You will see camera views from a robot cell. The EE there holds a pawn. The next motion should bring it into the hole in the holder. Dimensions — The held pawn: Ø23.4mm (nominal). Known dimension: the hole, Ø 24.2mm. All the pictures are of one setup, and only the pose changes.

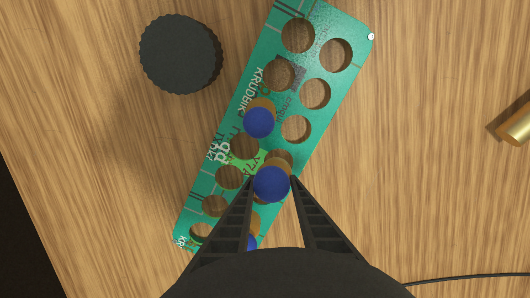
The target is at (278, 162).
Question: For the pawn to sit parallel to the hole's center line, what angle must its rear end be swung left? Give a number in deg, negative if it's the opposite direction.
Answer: -3
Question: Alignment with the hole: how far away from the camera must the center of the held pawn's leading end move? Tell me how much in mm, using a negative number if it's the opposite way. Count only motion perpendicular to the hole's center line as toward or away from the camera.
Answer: 0
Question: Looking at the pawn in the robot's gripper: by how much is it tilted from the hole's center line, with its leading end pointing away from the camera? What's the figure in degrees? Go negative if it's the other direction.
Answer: 16
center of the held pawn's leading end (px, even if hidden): (276, 172)
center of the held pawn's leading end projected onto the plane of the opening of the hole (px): (275, 162)

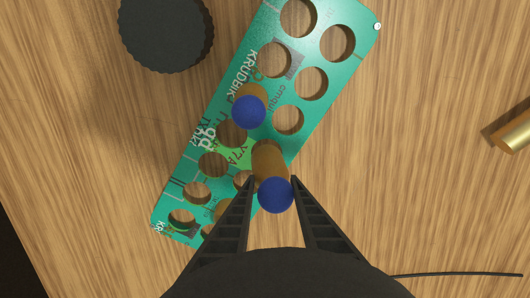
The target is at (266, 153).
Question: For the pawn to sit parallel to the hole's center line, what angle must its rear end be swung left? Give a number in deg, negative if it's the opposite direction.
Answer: 6
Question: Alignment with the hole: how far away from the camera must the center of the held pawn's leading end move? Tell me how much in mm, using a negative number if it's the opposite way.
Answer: 0
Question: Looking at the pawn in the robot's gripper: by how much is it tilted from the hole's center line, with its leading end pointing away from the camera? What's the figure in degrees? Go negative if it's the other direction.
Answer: 2
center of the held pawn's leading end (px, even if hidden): (266, 158)
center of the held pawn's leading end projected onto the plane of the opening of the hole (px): (266, 153)

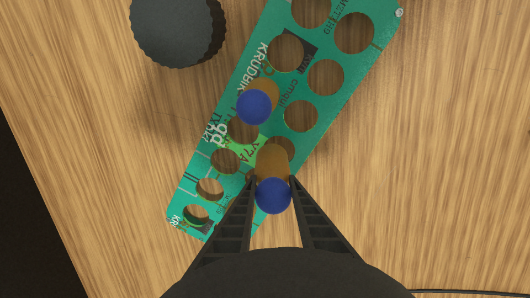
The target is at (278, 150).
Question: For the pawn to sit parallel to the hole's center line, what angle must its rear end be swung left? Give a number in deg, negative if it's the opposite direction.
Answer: 7
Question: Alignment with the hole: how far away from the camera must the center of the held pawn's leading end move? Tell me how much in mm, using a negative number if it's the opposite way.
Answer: -5
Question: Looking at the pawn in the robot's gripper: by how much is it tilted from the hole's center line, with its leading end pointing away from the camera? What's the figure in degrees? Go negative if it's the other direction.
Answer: 2
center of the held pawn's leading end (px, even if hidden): (271, 157)
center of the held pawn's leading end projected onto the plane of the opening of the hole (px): (272, 155)

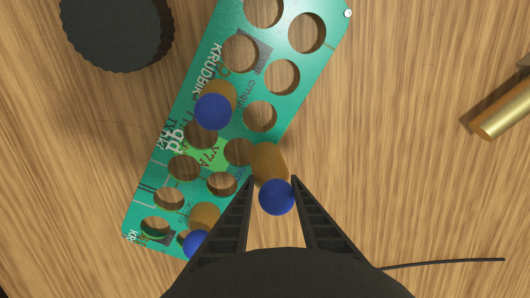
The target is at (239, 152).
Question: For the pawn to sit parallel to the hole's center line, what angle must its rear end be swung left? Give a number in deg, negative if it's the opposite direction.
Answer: 5
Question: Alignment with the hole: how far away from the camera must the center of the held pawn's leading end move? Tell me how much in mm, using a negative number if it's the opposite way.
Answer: -2
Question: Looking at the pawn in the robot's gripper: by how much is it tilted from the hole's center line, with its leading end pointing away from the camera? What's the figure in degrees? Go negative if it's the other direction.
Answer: -2
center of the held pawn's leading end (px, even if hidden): (265, 155)
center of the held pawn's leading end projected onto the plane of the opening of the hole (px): (265, 155)

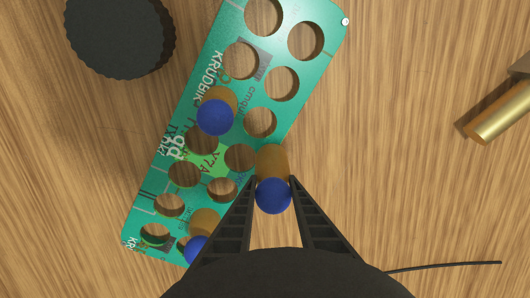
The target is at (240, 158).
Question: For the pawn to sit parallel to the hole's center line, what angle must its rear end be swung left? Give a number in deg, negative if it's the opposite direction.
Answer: -4
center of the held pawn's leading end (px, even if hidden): (271, 157)
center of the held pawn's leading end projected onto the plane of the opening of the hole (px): (271, 156)

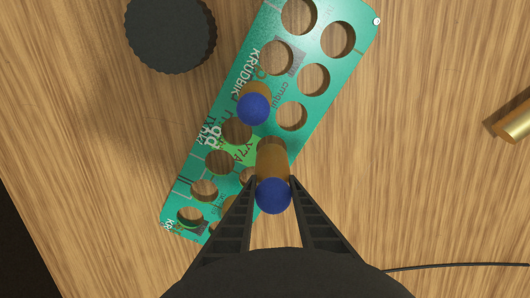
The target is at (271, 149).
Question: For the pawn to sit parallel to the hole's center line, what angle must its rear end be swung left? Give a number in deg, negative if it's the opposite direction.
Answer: 0
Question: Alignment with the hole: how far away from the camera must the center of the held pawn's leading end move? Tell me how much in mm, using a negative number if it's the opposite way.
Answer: 0
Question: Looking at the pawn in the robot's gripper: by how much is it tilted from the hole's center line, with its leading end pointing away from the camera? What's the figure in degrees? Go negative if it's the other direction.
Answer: 0
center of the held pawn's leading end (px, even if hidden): (271, 157)
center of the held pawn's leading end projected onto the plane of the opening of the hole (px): (271, 149)

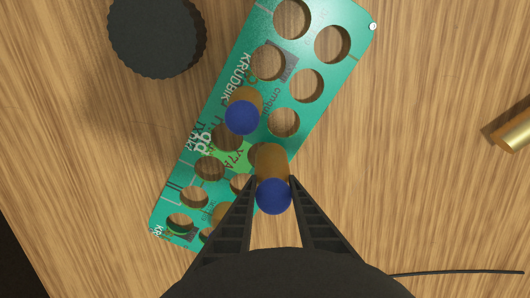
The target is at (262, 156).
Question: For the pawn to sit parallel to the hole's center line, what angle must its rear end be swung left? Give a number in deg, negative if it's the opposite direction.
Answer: 1
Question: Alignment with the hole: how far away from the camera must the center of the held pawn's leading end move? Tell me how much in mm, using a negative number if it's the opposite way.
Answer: 3
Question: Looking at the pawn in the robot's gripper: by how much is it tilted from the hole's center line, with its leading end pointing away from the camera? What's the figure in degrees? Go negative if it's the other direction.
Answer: 0
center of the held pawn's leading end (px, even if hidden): (271, 157)
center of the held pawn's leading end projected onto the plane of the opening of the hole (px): (271, 152)

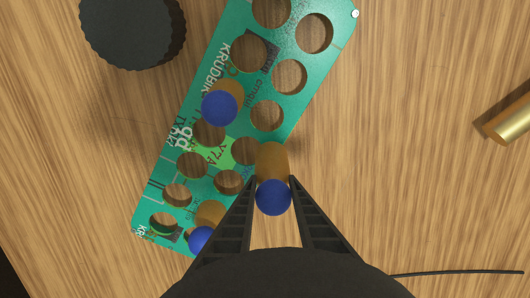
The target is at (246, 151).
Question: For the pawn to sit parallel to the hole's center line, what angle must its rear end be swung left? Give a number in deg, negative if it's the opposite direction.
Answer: 1
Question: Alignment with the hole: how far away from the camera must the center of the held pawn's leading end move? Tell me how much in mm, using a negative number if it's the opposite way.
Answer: -1
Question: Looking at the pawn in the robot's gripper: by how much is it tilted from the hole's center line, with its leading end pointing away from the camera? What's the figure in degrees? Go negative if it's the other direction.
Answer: -4
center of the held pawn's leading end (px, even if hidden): (271, 155)
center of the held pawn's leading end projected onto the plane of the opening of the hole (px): (271, 154)
